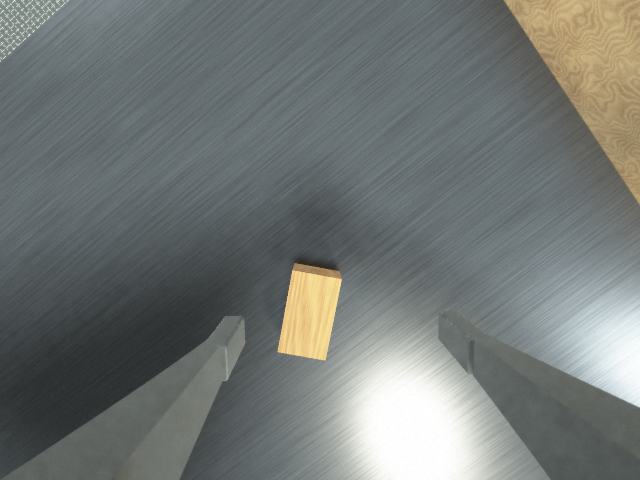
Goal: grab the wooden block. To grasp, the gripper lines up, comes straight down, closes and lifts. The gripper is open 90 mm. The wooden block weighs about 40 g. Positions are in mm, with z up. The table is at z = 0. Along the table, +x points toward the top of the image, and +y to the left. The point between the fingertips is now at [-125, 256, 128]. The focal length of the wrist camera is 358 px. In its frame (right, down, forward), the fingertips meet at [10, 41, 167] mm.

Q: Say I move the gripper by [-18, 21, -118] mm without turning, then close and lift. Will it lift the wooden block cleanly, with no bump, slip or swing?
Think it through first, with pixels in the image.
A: Open fingertips: [249, 296] and [361, 293]
Their height above the table: 10 mm
Way in: clear.
The fingers overlap it by 18 mm from their tips.
Width at the pads: 38 mm
Once gripped, the pads press on it about 5° from head-on.
Weight: about 40 g
Center of mass: [309, 310], 11 mm horizontally from the middle of where it's gripped
The pads can hold that.
Answer: Yes

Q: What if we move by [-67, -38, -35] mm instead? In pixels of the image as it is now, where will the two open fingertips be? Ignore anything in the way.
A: [325, 417] and [478, 413]

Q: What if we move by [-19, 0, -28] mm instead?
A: [255, 345] and [419, 341]
